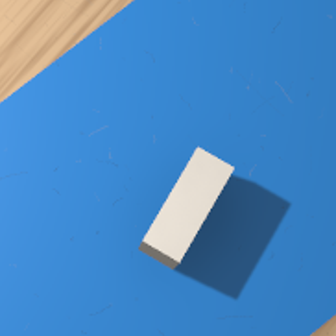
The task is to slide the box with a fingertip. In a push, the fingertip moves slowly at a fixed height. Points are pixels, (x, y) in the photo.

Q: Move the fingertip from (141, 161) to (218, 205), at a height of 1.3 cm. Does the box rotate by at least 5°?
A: Yes
